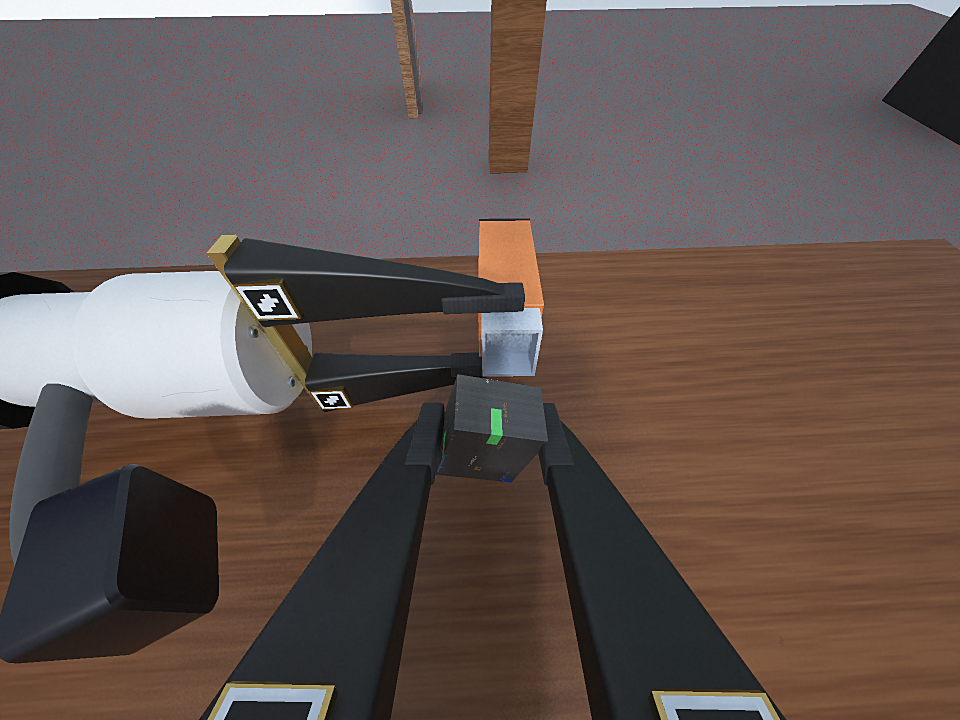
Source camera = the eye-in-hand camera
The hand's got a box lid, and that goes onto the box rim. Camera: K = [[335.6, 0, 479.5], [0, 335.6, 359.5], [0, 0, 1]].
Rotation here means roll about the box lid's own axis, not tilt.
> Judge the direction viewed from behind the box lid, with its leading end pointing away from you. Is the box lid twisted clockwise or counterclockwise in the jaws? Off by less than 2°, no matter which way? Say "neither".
Clockwise

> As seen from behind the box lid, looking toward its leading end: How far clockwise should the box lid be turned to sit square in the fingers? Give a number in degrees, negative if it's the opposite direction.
-15
